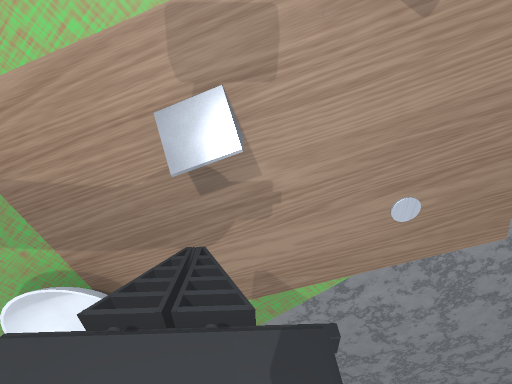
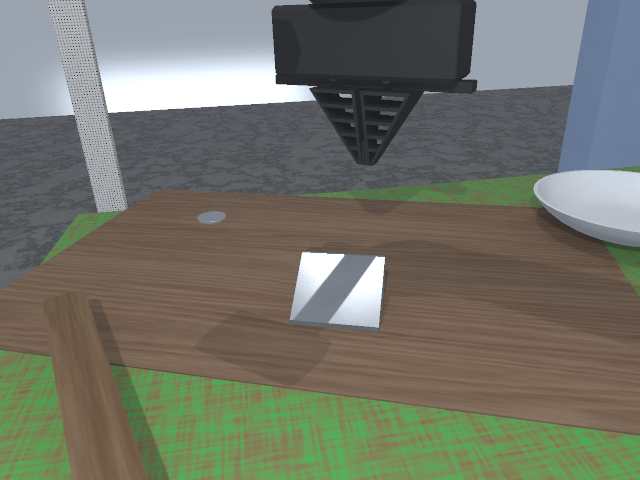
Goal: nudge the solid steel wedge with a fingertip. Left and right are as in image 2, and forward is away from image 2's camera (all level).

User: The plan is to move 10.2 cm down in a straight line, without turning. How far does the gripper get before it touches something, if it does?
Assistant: About 7.9 cm
